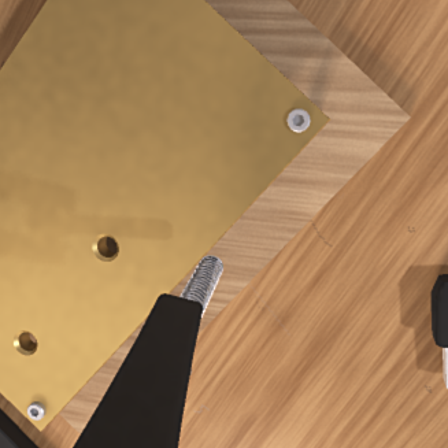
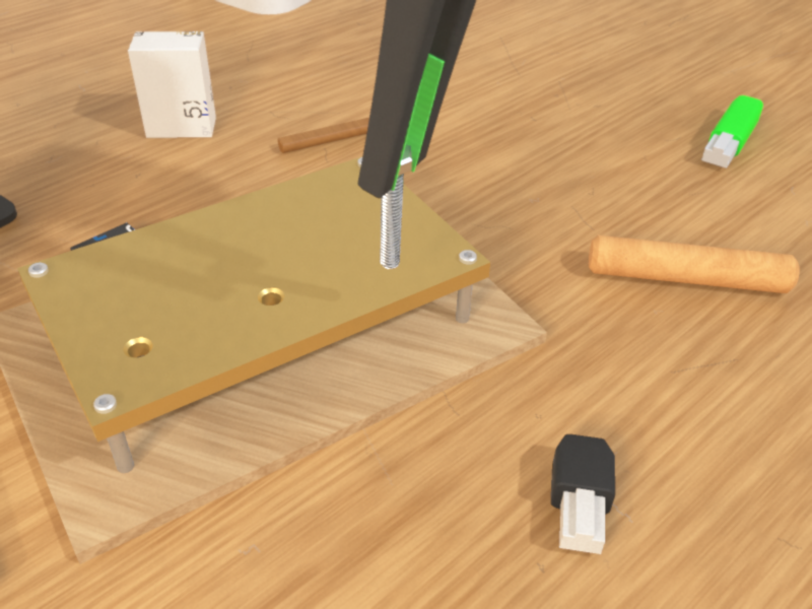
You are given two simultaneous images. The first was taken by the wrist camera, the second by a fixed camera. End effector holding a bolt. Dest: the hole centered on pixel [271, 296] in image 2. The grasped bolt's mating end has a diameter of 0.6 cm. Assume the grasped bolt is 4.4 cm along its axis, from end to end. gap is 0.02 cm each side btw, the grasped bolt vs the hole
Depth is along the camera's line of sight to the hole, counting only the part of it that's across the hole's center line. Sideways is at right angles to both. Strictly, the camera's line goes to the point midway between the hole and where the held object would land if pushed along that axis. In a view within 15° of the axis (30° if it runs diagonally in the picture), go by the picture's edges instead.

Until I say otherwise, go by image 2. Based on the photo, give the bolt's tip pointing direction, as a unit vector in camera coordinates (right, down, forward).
[-0.03, 0.61, 0.79]
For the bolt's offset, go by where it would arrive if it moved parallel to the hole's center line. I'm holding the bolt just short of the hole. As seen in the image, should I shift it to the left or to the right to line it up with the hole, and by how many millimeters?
To the left, 36.9 mm
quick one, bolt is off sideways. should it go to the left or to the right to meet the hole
to the left
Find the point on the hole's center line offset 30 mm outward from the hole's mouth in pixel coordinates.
(262, 221)
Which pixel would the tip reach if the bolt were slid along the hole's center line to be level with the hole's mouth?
(389, 315)
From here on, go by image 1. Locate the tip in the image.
(211, 265)
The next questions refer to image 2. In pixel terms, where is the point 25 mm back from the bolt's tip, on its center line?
(391, 202)
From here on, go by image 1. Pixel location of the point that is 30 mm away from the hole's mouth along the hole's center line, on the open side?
(45, 275)
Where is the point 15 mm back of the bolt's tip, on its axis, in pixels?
(196, 294)
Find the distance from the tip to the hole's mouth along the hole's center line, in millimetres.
21.5 mm
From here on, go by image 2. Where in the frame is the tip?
(389, 262)
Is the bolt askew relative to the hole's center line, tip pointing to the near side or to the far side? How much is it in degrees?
Far side, 10 degrees
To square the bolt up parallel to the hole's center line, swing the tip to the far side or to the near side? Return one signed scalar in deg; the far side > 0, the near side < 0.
-10
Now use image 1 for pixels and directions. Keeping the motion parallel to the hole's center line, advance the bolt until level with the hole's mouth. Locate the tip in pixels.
(233, 246)
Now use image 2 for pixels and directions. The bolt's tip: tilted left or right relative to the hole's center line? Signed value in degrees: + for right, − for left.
0
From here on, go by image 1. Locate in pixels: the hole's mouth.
(105, 247)
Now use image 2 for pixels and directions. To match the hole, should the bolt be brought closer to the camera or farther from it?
Farther
